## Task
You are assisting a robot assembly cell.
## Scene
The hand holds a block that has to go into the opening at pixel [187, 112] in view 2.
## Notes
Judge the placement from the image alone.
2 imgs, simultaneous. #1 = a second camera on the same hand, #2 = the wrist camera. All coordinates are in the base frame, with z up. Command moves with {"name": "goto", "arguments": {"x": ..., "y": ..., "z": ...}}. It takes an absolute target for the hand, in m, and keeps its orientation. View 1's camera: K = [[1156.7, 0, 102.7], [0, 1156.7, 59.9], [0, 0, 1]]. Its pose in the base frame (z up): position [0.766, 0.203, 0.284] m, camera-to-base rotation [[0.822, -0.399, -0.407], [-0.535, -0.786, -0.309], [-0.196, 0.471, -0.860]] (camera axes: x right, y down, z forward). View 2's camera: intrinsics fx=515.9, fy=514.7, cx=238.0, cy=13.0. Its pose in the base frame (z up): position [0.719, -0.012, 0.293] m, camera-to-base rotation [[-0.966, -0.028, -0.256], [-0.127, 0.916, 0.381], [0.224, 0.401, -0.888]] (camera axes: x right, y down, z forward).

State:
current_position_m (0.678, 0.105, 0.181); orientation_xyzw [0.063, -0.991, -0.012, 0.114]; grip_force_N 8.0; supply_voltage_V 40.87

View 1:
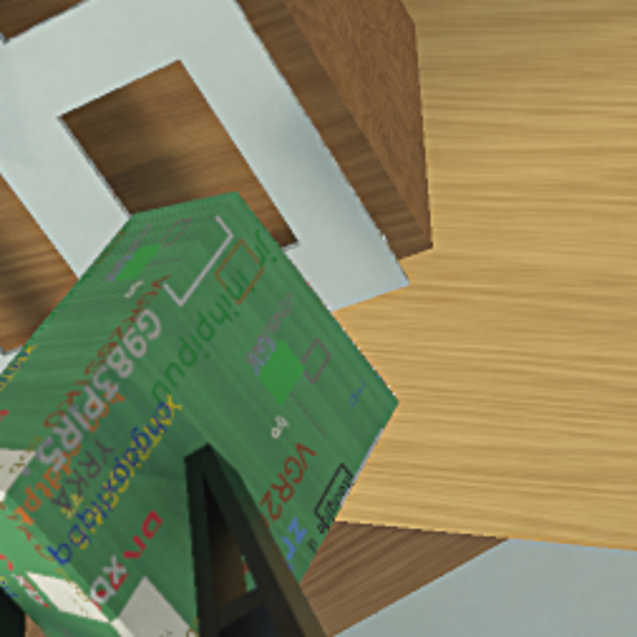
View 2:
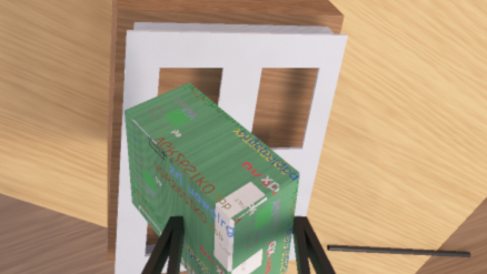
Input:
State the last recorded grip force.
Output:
8.0 N
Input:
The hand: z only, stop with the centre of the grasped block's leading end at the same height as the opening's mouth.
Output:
{"name": "goto", "arguments": {"x": 0.678, "y": 0.105, "z": 0.150}}
